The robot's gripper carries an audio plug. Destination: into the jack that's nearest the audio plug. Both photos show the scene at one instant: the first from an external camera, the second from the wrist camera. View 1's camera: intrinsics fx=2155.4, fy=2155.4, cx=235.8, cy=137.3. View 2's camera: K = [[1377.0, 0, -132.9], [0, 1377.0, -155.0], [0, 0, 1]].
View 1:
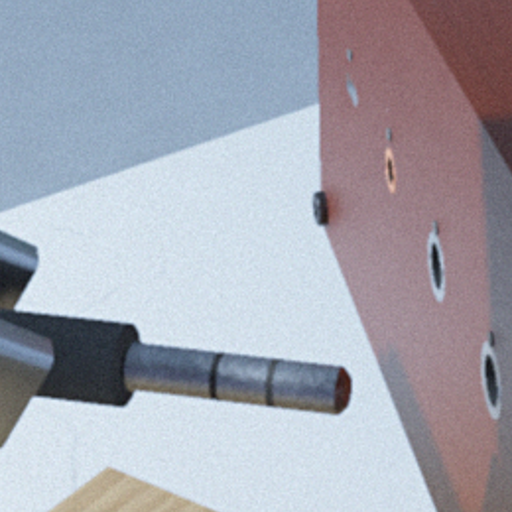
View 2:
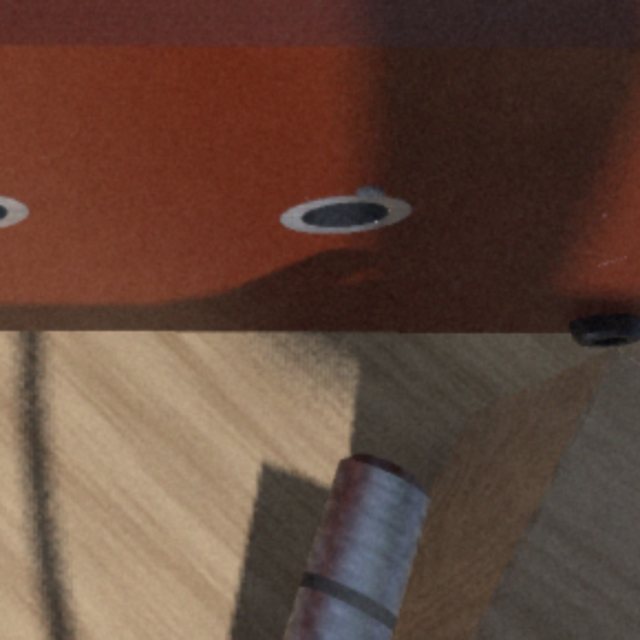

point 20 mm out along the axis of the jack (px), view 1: (337, 397)
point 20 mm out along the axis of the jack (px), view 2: (395, 492)
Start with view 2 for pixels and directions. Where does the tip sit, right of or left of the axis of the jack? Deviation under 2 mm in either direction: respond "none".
none
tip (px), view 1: (347, 391)
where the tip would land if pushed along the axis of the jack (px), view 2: (341, 212)
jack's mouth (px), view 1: (491, 380)
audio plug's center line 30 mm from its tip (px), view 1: (126, 365)
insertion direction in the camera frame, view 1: [0.99, -0.09, 0.12]
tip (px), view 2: (387, 468)
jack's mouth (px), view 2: (345, 214)
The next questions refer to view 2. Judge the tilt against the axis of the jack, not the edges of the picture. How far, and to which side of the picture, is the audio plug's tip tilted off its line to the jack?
26° to the right
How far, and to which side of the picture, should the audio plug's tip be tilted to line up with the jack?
26° to the left
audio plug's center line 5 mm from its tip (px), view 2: (367, 538)
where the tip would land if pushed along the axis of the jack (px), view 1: (490, 376)
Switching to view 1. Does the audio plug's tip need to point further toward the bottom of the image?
No
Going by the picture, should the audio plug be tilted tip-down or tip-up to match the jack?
tip-up
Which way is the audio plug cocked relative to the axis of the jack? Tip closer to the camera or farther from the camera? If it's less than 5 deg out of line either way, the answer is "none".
closer
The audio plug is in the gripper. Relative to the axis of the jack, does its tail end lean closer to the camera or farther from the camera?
farther
